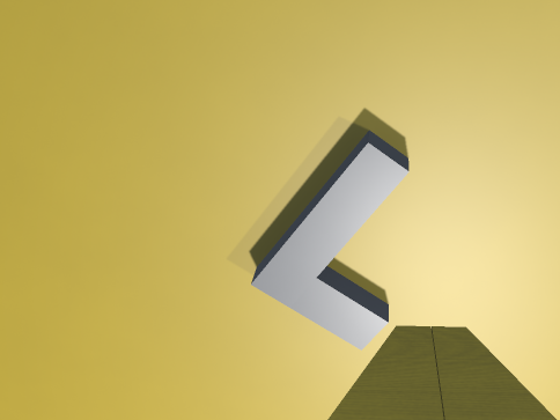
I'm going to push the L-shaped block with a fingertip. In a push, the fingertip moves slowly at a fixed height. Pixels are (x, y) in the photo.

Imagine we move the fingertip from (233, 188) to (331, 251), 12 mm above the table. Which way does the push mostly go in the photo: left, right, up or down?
right

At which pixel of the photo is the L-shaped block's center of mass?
(332, 250)

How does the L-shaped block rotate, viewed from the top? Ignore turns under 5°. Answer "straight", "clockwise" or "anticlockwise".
straight
